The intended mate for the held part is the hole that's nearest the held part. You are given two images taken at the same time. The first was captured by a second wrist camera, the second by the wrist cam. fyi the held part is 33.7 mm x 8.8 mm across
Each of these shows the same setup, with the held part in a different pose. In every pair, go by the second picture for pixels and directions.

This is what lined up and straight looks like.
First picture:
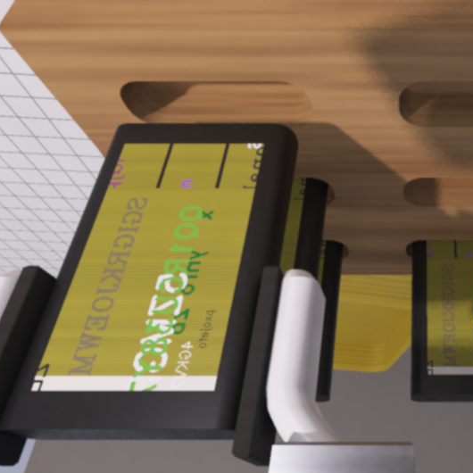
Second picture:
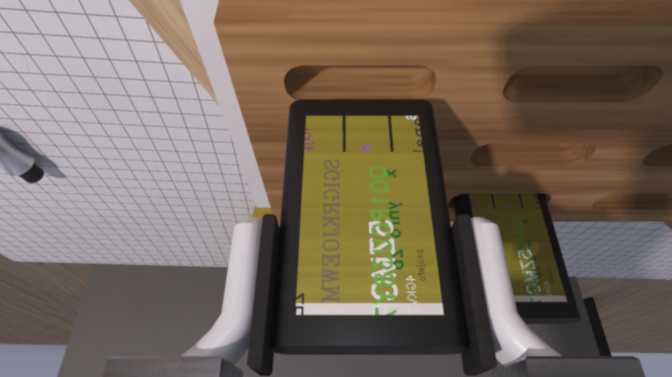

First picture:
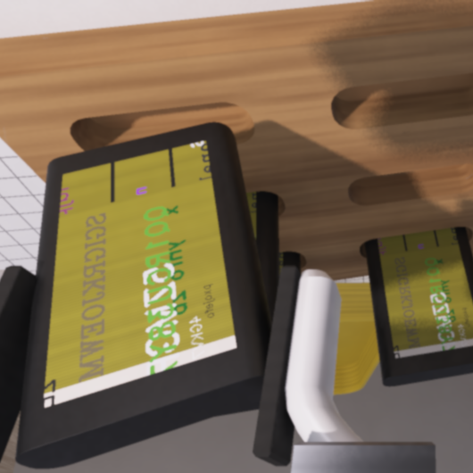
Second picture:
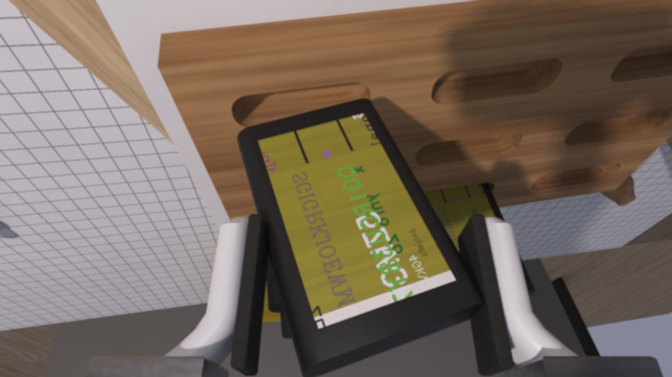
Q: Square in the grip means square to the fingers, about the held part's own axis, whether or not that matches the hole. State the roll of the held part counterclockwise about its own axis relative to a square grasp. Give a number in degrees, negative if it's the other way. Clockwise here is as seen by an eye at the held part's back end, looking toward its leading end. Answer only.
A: 0.9
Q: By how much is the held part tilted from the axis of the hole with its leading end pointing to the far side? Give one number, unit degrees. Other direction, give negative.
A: 2.2
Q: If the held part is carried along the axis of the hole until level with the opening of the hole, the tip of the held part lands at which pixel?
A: x=301, y=89
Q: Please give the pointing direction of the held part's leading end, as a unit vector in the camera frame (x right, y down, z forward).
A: [-0.33, -0.77, 0.55]

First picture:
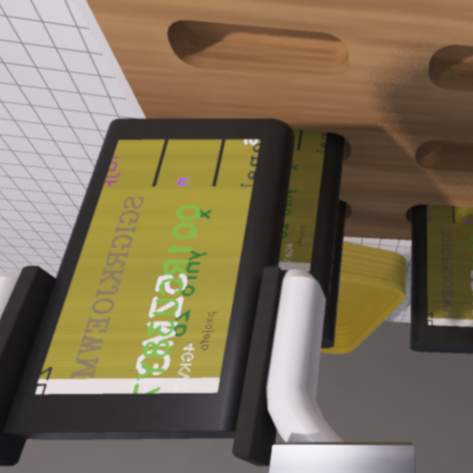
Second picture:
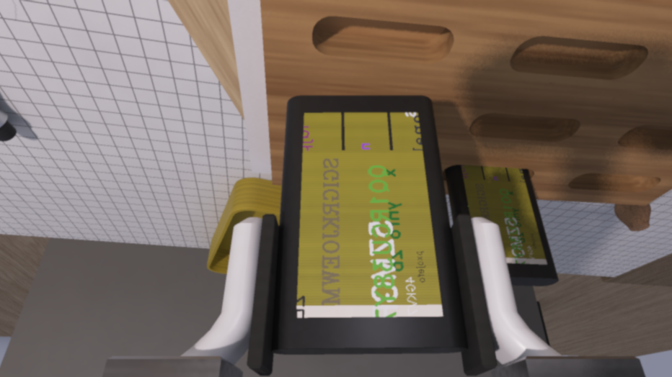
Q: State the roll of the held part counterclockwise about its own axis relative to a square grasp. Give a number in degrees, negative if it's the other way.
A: -0.5
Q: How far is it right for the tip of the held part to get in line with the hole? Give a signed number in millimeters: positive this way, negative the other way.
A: 6.7
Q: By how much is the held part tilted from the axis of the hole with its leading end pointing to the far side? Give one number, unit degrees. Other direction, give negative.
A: -2.8
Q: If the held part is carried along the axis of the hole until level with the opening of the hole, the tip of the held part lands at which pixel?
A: x=357, y=40
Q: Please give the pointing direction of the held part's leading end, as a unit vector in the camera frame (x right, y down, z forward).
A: [-0.01, -0.89, 0.46]

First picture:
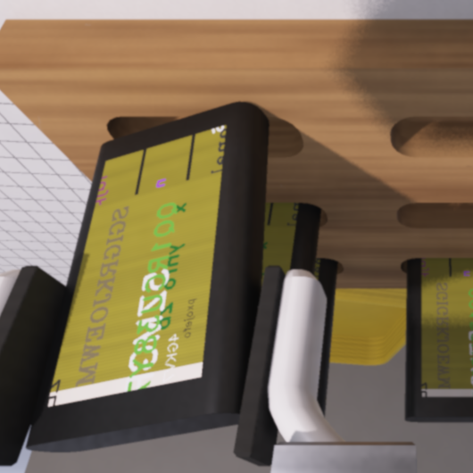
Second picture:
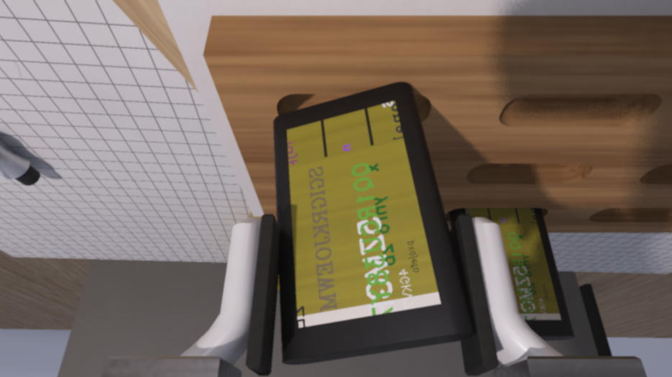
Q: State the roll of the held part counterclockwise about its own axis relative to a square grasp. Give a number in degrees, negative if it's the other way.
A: 15.8
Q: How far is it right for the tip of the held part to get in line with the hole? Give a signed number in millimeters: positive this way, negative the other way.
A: 2.8
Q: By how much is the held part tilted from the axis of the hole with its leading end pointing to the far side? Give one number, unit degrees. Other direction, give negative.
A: 0.4
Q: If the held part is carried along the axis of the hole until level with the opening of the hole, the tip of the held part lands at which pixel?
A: x=342, y=103
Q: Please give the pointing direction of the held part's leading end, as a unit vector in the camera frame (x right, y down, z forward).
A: [-0.11, -0.87, 0.48]

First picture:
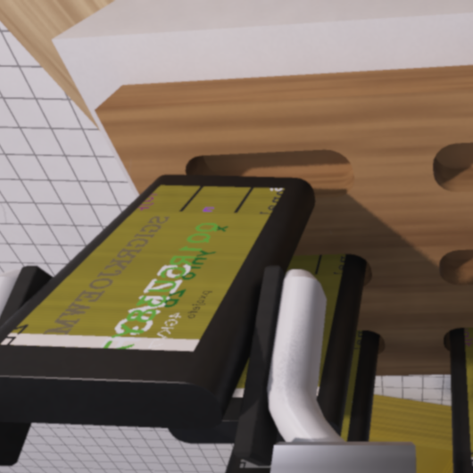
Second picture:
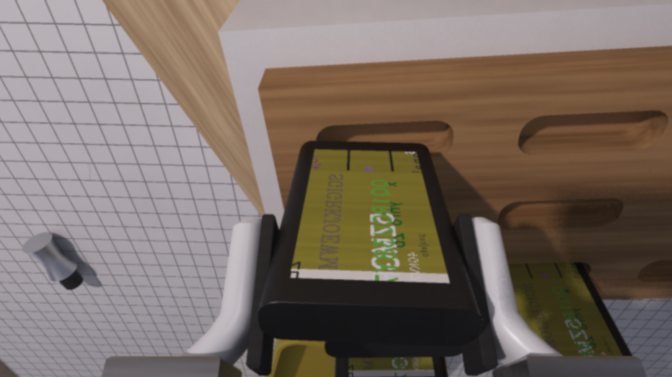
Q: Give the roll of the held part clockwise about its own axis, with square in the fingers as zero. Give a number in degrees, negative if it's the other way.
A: 0.5
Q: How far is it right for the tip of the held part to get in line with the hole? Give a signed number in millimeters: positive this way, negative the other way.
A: 5.5
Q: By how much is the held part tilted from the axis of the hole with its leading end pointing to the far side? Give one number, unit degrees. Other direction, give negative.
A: 7.4
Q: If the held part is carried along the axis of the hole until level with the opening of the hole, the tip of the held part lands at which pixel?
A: x=363, y=142
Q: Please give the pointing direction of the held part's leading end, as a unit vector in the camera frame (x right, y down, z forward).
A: [0.04, -0.55, 0.83]

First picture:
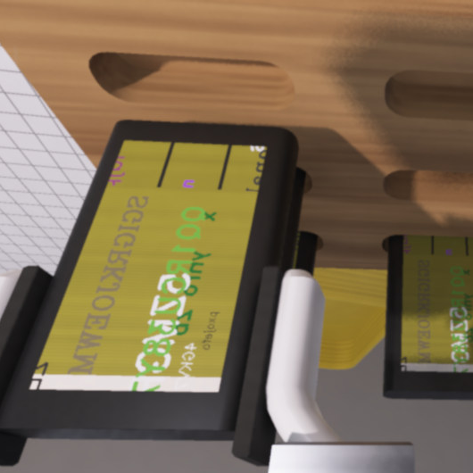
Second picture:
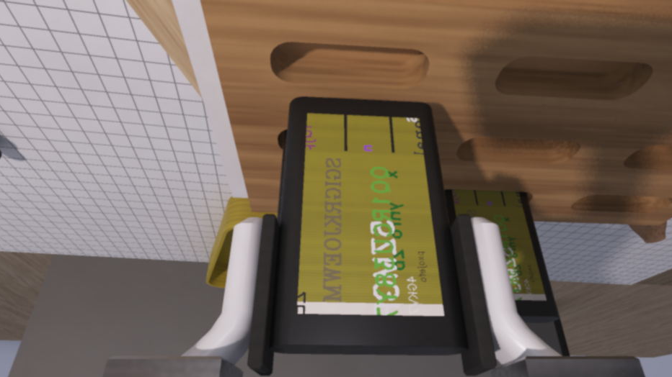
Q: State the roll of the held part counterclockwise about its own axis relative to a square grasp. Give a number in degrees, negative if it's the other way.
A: -4.0
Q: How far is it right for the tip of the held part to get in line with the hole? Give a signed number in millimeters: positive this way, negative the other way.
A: -2.3
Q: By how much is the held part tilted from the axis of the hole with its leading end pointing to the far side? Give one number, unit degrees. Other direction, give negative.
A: 0.0
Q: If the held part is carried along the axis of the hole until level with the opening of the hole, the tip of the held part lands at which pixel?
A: x=359, y=84
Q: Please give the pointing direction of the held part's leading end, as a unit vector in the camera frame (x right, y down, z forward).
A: [0.00, -0.86, 0.50]
